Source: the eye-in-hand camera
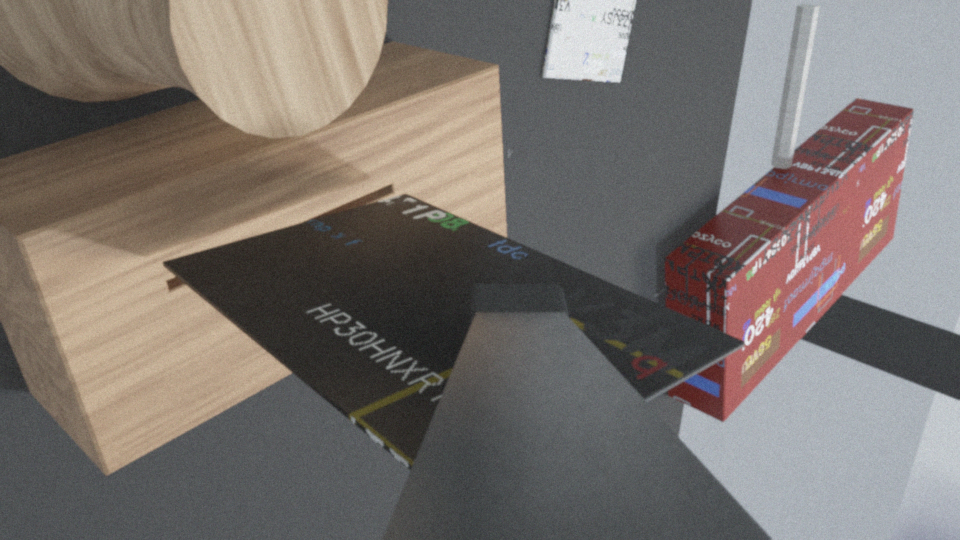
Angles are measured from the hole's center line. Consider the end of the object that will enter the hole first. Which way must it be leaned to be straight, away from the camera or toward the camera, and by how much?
Toward the camera, 4.8°
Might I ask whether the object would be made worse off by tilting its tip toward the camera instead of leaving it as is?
No
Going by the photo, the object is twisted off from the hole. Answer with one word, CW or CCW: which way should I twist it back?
CCW
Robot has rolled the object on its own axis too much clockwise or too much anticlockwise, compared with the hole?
clockwise
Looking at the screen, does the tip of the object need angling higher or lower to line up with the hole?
Lower
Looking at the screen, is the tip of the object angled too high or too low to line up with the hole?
Too high
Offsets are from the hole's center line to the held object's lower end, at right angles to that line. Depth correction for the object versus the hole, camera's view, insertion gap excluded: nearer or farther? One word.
farther
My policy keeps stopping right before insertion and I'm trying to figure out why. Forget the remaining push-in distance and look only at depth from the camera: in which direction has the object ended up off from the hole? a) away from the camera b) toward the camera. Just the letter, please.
b
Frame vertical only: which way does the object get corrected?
Toward the bottom
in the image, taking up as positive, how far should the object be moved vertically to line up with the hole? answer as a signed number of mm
-1.6 mm
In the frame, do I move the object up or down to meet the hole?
down
